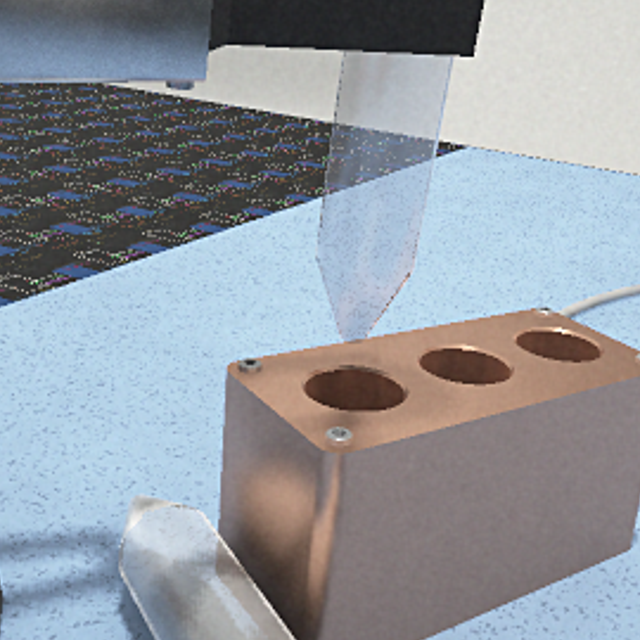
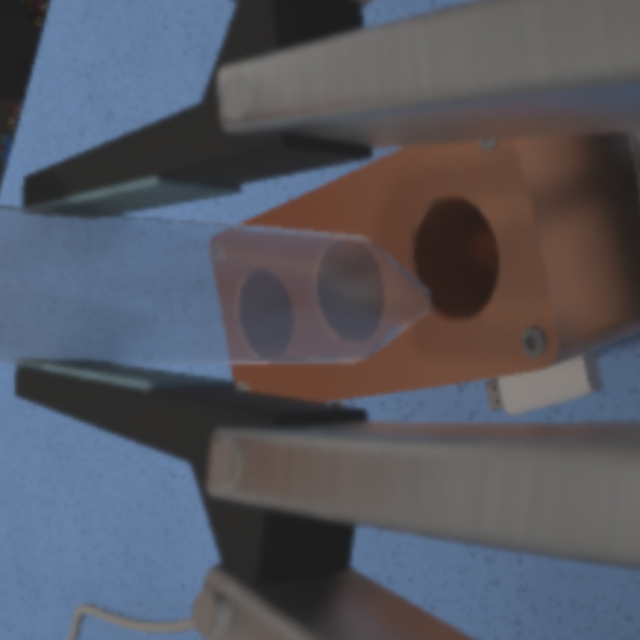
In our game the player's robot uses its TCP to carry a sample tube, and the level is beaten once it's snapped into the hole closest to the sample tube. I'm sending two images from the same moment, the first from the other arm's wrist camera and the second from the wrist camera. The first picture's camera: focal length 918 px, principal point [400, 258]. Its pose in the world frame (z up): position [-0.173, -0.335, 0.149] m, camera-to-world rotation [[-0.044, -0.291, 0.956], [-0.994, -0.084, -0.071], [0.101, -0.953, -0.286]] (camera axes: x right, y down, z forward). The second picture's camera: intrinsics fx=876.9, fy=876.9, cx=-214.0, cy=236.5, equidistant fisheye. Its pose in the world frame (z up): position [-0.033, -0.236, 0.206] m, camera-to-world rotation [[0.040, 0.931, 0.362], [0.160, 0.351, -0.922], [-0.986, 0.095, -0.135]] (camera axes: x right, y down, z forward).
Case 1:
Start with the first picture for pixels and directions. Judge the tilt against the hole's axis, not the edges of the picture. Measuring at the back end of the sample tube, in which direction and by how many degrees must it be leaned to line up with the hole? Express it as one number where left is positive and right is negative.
+4°

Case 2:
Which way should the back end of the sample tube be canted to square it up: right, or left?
It should be canted left.

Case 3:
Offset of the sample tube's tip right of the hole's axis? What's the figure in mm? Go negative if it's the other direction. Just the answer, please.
-1.8

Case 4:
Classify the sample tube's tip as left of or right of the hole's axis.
Left

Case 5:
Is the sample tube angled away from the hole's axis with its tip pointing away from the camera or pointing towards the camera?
Away

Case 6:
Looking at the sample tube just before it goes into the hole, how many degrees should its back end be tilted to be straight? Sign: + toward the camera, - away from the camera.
-8°

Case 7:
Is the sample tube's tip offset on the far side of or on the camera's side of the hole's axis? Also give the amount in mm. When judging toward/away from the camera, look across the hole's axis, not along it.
Far side, 7.0 mm

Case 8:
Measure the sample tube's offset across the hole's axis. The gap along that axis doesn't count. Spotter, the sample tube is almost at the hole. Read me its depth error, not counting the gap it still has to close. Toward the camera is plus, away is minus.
-7.0 mm

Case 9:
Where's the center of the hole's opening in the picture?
[355, 387]

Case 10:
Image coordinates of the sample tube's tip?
[352, 337]

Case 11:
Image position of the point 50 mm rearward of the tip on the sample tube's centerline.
[384, 140]

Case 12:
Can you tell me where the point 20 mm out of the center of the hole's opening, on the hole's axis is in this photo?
[362, 308]

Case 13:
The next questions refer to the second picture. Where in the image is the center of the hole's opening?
[452, 259]

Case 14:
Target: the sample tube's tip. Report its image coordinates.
[421, 301]

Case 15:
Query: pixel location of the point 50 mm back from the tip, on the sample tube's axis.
[232, 294]

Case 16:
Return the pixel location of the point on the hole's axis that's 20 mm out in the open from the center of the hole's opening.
[391, 270]

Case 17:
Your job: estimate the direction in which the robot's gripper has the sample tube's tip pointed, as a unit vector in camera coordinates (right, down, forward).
[0.99, 0.06, 0.13]

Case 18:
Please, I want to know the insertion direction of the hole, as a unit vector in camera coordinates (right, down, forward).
[0.99, -0.10, 0.14]

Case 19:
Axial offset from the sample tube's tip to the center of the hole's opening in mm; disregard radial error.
9.8 mm

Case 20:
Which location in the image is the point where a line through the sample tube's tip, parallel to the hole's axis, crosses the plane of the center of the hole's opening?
[450, 294]

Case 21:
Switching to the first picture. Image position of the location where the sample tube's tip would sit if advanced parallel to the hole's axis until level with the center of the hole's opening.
[348, 374]

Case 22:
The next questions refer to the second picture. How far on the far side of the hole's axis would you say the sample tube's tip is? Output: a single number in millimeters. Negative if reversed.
2.3

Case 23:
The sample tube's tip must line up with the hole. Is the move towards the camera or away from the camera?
Towards
